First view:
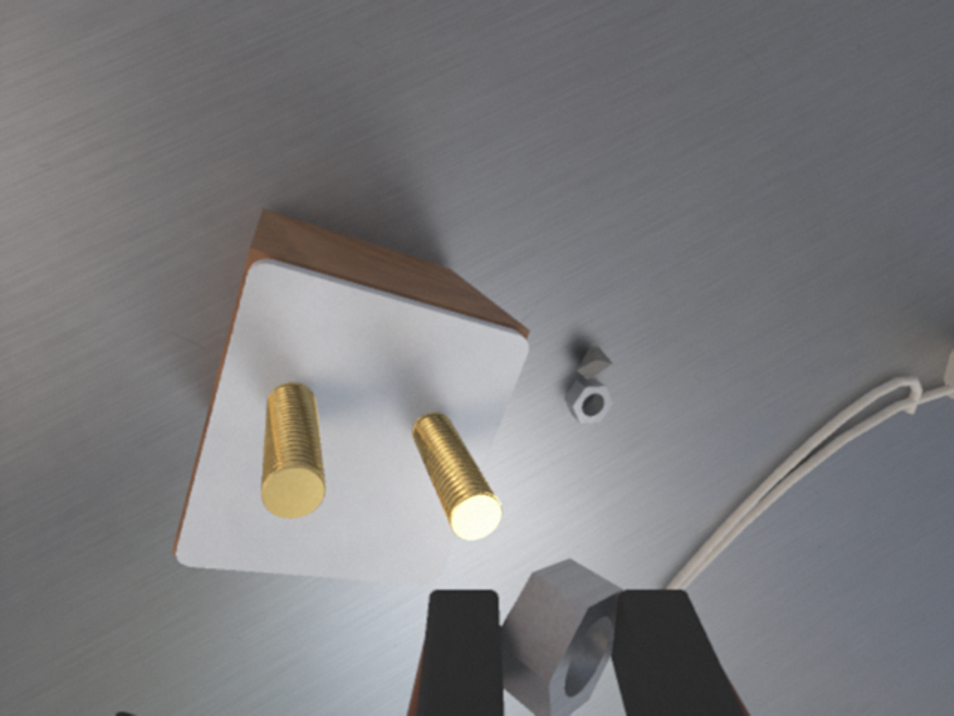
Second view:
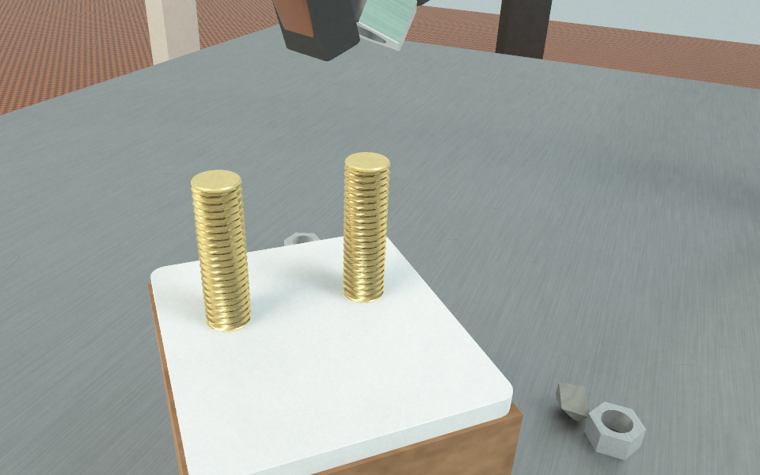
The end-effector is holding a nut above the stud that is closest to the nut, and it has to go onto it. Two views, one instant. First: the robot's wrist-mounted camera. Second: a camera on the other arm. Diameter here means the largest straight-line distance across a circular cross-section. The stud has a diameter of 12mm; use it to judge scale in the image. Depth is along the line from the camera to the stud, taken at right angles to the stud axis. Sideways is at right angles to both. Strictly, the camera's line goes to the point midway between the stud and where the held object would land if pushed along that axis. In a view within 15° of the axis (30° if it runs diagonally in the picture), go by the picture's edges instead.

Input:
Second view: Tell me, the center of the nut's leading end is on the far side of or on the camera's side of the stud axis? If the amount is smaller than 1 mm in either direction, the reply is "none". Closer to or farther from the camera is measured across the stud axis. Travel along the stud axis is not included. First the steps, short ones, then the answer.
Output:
The second view: leading end at (361, 31), stud at (367, 160)
The first view: leading end at (534, 618), stud at (476, 517)
Let g be the gap along the axis, d the offset away from the second view's camera, and s the offset to the right in the second view
s ≈ -2.3 mm
In the second view it looks 29.9 mm out along the axis: 0.92 g + 0.39 d = 29.9
In the first view it looks 1.0 mm across the axis (right is positive): 0.9 d + 0.43 s = 1.0
Solving: g = 31.6 mm, d = 2.2 mm
Answer: far side
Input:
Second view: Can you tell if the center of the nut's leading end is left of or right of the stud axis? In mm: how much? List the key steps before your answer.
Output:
Leading end at (361, 31), stud at (367, 160)
Gap along the axis ≈ 31.5 mm
Pushed straight on, it lands at (358, 156)
Its miss has a component of 8.9 px left
Scale that way ≈ 3.89 px/mm
Offset = 8.9 / 3.89 = 2.3 mm
Answer: left, 2.3 mm
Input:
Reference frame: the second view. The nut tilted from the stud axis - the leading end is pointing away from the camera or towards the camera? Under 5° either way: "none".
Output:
towards
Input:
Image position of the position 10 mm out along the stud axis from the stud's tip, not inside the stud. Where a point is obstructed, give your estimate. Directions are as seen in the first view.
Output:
(492, 548)
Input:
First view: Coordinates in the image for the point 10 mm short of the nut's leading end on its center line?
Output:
(587, 655)
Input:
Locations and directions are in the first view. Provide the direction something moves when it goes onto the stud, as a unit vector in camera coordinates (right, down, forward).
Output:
[-0.30, -0.34, 0.89]
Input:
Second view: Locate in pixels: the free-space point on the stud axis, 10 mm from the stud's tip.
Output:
(368, 122)
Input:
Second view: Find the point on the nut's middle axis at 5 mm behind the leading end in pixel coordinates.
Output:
(370, 11)
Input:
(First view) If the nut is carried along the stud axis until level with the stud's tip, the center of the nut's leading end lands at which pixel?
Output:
(475, 505)
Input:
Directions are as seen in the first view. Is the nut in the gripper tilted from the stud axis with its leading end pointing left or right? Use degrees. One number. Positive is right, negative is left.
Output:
-26
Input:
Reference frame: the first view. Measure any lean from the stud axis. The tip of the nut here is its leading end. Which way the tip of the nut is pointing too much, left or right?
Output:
It points too much to the left.
